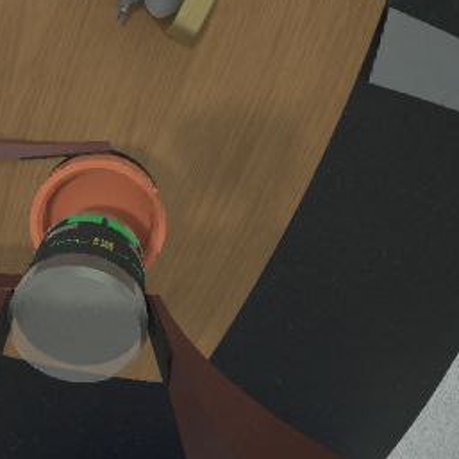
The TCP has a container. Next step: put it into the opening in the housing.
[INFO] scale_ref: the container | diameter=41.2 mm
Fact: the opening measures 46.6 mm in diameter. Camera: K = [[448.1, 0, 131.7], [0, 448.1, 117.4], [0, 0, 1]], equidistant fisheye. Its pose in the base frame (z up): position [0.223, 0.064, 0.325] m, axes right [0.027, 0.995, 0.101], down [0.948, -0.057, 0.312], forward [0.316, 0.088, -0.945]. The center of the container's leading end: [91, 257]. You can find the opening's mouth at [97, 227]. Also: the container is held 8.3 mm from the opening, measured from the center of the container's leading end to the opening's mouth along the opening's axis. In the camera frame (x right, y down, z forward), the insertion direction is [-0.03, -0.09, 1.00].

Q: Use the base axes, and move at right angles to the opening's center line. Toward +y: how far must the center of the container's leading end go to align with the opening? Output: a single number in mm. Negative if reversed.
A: +3

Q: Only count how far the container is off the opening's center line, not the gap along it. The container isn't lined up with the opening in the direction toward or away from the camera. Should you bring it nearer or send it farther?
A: Nearer

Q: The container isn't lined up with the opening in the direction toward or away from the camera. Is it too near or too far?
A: Too far

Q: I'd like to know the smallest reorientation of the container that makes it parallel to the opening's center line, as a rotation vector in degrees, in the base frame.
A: [-2, 0, 0]

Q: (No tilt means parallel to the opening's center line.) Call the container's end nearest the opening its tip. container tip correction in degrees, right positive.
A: -2

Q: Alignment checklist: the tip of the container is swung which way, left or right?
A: right

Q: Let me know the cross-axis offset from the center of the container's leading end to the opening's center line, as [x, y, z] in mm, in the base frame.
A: [-9.7, 2.9, -2.1]
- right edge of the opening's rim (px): [153, 234]
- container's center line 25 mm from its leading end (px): [85, 285]
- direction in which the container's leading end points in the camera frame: [-0.01, -0.09, 1.00]
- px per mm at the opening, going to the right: 2.4
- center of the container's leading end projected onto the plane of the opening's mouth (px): [92, 249]
